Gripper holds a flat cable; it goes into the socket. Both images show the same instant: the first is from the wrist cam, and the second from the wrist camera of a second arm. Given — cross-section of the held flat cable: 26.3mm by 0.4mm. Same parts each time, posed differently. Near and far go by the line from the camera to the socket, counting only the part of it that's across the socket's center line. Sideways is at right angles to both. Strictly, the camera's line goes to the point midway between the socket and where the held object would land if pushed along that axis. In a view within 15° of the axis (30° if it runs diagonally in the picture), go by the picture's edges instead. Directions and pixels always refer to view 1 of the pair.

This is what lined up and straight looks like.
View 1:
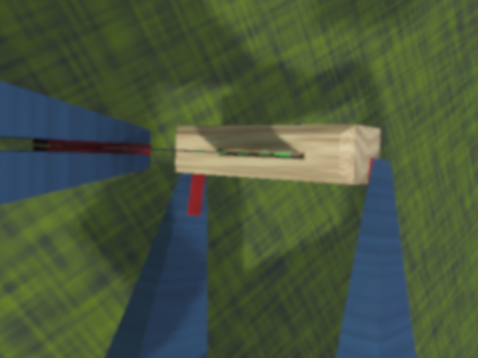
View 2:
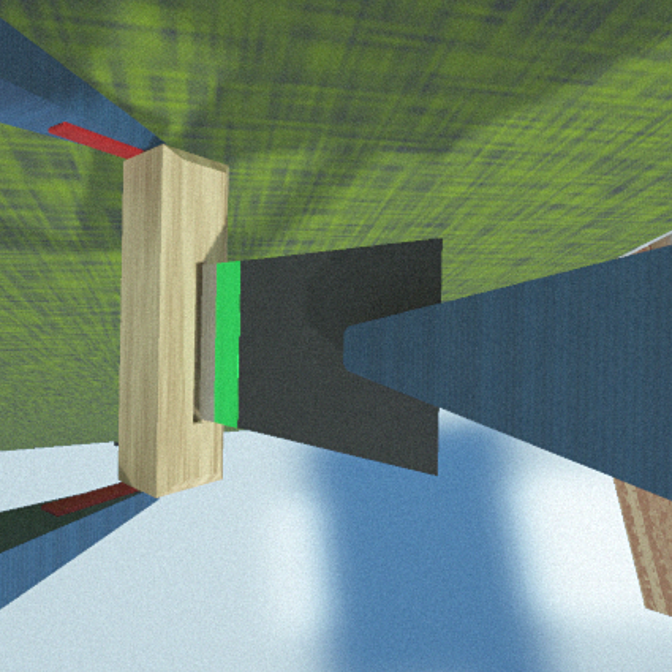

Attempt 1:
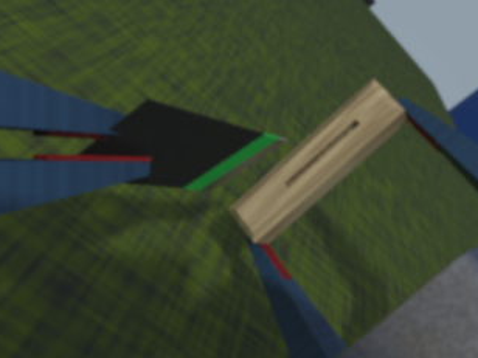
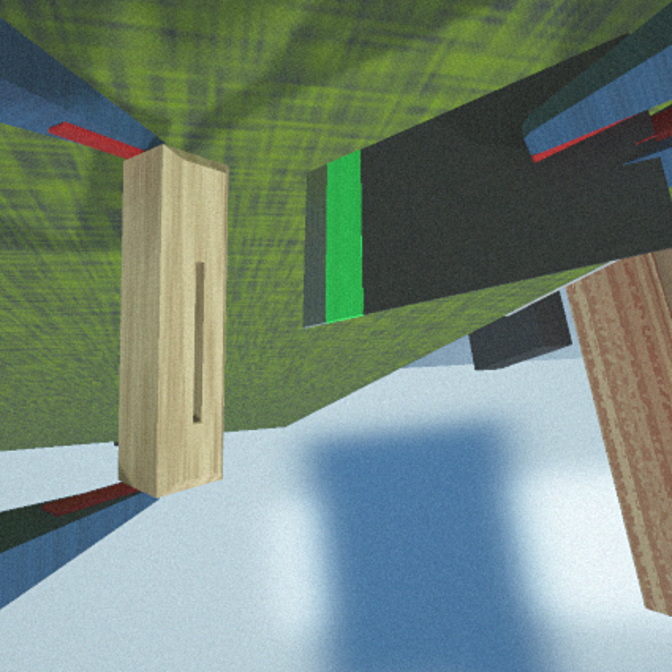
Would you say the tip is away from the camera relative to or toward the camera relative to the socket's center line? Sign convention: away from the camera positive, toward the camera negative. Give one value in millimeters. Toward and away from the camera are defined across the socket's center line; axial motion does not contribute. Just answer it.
10.1

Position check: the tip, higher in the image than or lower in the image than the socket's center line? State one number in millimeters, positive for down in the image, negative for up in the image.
12.5

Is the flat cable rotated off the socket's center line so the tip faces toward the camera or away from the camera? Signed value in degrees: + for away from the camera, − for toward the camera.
-10.5
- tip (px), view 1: (246, 166)
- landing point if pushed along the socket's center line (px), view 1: (271, 176)
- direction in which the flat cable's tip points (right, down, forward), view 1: [0.46, 0.09, 0.88]

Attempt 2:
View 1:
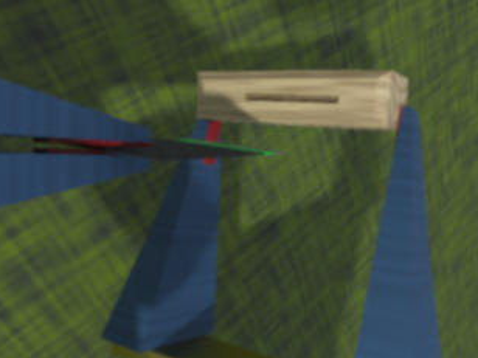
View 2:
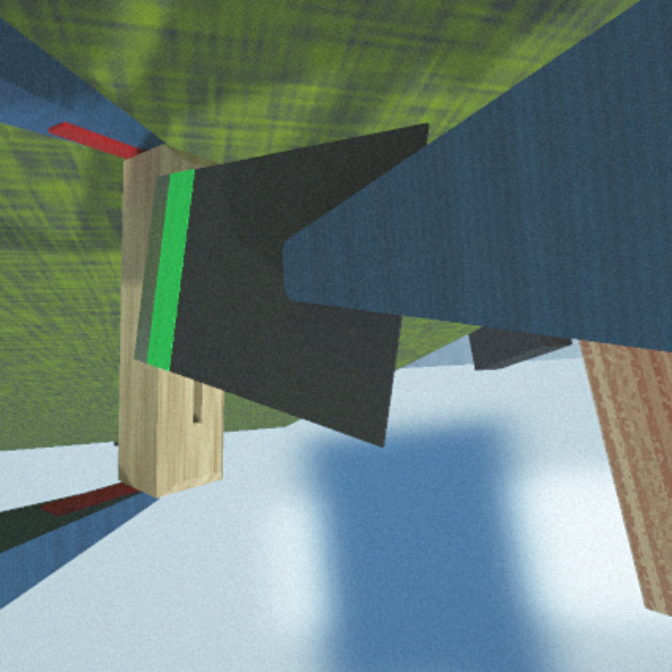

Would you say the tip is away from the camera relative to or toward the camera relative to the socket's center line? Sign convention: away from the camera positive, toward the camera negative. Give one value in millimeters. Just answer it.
10.0

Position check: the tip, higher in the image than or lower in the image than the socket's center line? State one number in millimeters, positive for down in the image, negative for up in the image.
13.9

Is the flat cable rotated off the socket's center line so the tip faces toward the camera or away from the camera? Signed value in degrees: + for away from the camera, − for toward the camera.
5.9
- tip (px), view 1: (237, 145)
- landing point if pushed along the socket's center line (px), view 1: (249, 146)
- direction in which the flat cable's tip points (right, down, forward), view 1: [0.39, -0.07, 0.92]
